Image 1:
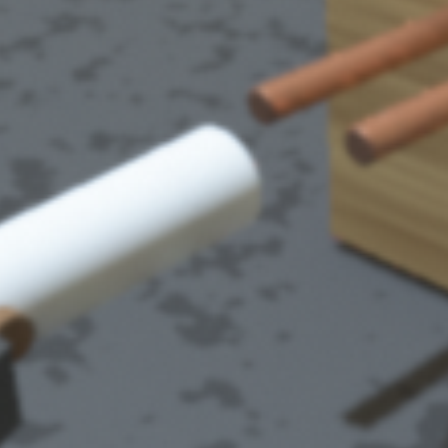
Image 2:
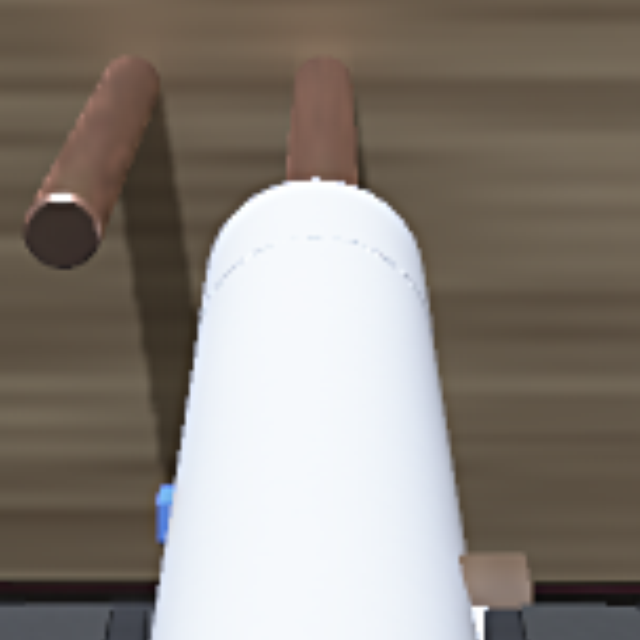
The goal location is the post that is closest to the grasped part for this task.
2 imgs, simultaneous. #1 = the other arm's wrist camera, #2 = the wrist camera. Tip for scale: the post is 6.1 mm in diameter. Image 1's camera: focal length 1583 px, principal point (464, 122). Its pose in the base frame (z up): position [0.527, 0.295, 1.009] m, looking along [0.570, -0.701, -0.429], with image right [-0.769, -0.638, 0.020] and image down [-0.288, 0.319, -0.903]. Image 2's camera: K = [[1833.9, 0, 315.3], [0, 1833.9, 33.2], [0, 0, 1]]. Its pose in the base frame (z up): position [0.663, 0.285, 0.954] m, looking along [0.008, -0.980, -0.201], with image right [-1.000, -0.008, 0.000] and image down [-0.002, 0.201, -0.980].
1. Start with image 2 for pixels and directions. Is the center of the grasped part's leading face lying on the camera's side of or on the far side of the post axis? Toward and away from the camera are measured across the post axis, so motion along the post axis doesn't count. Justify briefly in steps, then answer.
Image 2: leading end at (315, 281), post at (320, 233)
Image 1: leading end at (225, 177), post at (357, 147)
Let g be the gap along the axis, d the offset away from image 2's camera, and s the offset to the right in image 2
s ≈ -0.3 mm
In image 2 it looks 3.0 mm out along the axis: 0.31 g + 0.95 d = 3.0
In image 1 it looks 16.8 mm out along the axis: 0.76 g + 0.39 d - 0.52 s = 16.8
Solving: g = 24.4 mm, d = -4.8 mm
Answer: camera's side
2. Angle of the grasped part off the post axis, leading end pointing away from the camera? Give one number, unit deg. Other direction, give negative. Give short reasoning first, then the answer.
Leading end at (315, 281)
30 mm back along its center line: (315, 518)
If it were straight, that would be at (310, 496)
The difference has a component of 22.6 px away from the camera
At about 19.84 px/mm, that's 22.6 / 19.84 = 1.1 mm
Its rear end leans asin(1.1 / 30) = 2° that way, so its leading end points towards the camera
Answer: -2
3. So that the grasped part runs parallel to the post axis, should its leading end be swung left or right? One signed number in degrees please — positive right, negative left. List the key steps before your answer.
Leading end at (315, 281)
30 mm back along its center line: (315, 518)
If it were straight, that would be at (310, 496)
The difference has a component of 5.6 px right
At about 21.39 px/mm, that's 5.6 / 21.39 = 0.3 mm
Its rear end leans asin(0.3 / 30) = 1° that way, so its leading end points left
Answer: +1
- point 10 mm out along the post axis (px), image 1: (306, 171)
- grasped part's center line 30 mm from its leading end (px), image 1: (33, 276)
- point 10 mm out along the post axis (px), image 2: (319, 277)
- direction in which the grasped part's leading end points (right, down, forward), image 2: [0.00, -0.24, 0.97]
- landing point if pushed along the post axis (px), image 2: (318, 174)
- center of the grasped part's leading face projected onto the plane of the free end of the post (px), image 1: (356, 116)
